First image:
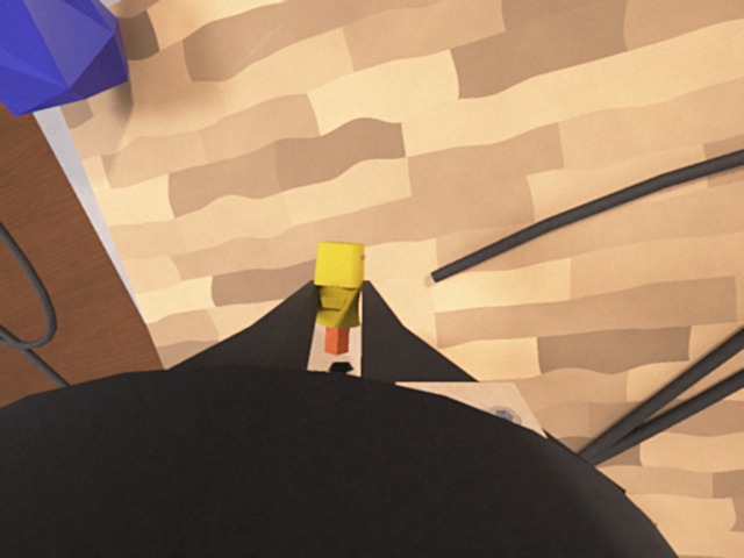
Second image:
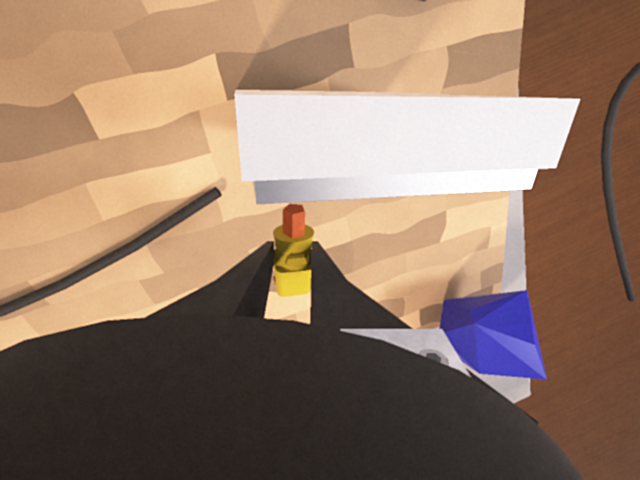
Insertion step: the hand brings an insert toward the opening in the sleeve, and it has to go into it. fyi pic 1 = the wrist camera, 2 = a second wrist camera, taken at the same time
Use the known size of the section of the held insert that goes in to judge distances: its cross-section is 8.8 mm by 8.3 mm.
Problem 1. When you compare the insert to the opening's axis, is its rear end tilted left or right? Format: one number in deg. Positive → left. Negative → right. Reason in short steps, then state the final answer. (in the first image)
Tip at [336, 351]
30 mm back along its center line: [340, 270]
If it were straight, that would be at [335, 273]
The difference has a component of 4.7 px right
At about 2.86 px/mm, that's 4.7 / 2.86 = 1.6 mm
Its rear end leans asin(1.6 / 30) = 3° that way, so its tip points left
Answer: -3
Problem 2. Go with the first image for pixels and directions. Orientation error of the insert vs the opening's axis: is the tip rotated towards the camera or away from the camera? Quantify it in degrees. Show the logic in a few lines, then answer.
If it were straight, the insert would be seen about 61° from end-on
It's seen about 70° from end-on
Its rear end leans 70 - 61 = 9° away from the camera, so its tip points towards the camera
Answer: 9° towards
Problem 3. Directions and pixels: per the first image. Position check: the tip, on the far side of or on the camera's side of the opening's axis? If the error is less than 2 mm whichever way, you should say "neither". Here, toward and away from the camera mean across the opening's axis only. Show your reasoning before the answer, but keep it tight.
The first image: tip at [336, 351], opening at [341, 367]
The second image: tip at [294, 208], opening at [290, 188]
Let g be the gap along the axis, d the offset away from the first image's camera, and s the offset to the right in the first image
s ≈ -1.7 mm
In the first image it looks 5.8 mm out along the axis: 0.85 g + 0.53 d = 5.8
In the second image it looks 7.5 mm out along the axis: 0.96 g - 0.28 d - 0.04 s = 7.5
Solving: g = 7.4 mm, d = -1.0 mm
Answer: neither
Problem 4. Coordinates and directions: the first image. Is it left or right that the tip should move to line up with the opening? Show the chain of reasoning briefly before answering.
Tip at [336, 351], opening at [341, 367]
Gap along the axis ≈ 7.5 mm
Pushed straight in, it lands at [336, 369]
Its miss has a component of 4.5 px left
Scale that way ≈ 2.66 px/mm
Offset = 4.5 / 2.66 = 1.7 mm
Answer: Right
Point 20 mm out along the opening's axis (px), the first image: [340, 319]
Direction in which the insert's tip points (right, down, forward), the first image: [-0.06, 0.99, 0.14]
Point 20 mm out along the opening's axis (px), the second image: [290, 236]
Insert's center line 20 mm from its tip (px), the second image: [293, 250]
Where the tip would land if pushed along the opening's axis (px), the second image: [294, 189]
